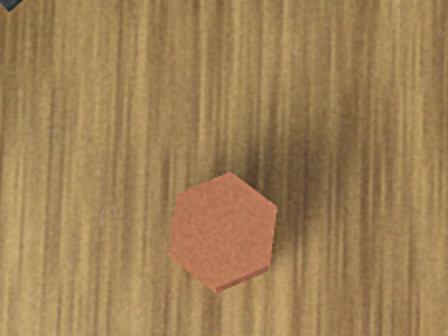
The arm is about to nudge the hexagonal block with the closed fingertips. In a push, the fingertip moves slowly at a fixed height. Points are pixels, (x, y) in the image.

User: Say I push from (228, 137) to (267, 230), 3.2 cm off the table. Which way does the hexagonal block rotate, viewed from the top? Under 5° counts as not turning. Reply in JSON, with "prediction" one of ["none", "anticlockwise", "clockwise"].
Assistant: {"prediction": "clockwise"}
